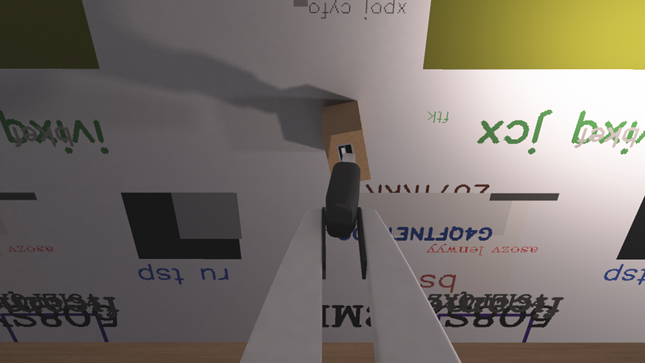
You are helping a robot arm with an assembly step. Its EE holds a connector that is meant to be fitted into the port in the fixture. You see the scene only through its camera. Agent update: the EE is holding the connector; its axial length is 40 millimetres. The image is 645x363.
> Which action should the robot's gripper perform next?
Tilt the connector's rear end 6 degrees right and 7 degrees away from the camera, pivoting on its tip. Roll it 12 degrees counterclockwise, as seen from its rear end. Move the connector 0.0026 m away from the camera. Then push it straight in.
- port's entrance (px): (347, 158)
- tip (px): (348, 167)
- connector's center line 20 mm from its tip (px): (344, 191)
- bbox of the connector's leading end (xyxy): [342, 152, 355, 182]
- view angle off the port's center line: 30 degrees
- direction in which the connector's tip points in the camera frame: [0.12, -0.44, 0.89]
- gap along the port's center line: 0.0113 m
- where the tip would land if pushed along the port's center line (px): (347, 153)
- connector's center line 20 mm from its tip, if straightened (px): (351, 197)
